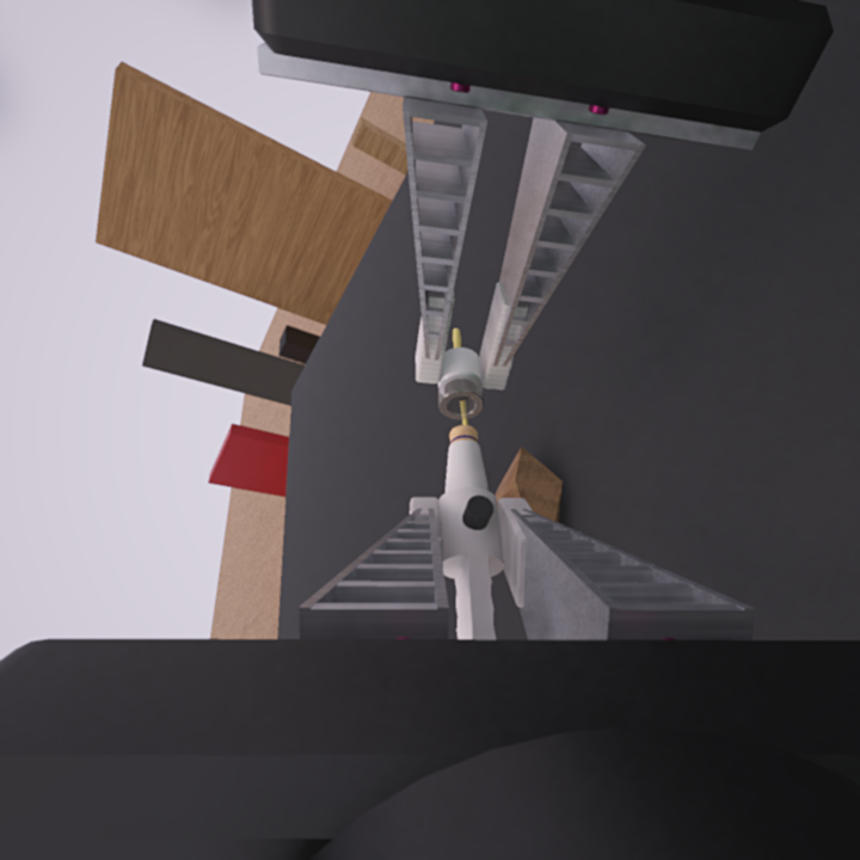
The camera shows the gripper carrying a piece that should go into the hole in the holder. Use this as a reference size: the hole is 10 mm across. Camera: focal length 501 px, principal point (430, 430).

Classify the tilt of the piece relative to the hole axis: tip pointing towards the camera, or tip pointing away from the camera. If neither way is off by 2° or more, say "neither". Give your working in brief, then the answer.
If it were straight, the piece would be seen about 52° from end-on
It's seen about 52° from end-on
Its rear end leans 52 - 52 = 0°
So: neither
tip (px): (463, 433)
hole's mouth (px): (461, 406)
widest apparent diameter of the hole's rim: 28 px
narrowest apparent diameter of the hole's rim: 18 px
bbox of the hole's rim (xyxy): [447, 396, 475, 415]
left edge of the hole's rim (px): (447, 406)
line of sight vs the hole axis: 49°
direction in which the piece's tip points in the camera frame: [0.00, -0.78, 0.63]
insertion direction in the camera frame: [0.00, -0.78, 0.63]
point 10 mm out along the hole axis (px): (462, 427)
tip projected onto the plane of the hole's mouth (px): (462, 410)
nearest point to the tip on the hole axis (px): (462, 429)
